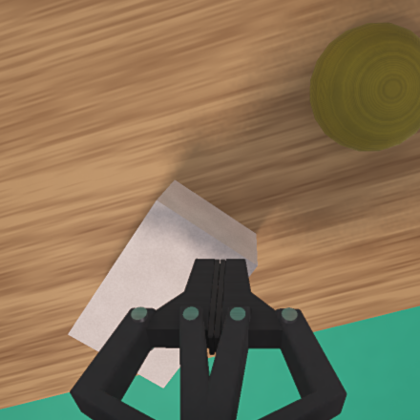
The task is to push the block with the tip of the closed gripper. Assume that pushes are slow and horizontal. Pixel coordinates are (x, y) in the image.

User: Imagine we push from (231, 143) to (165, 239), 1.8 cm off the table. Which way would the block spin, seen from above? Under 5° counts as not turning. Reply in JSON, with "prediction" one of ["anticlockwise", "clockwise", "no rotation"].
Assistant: {"prediction": "anticlockwise"}
